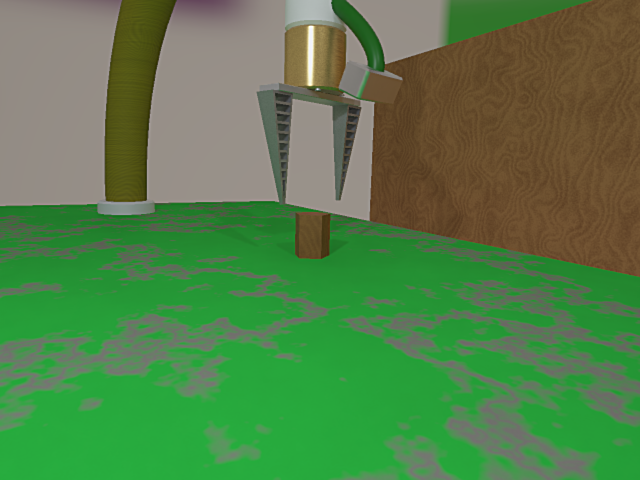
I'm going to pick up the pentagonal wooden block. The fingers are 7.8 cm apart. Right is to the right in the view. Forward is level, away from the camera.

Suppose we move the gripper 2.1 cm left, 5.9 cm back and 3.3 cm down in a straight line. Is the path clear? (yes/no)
no
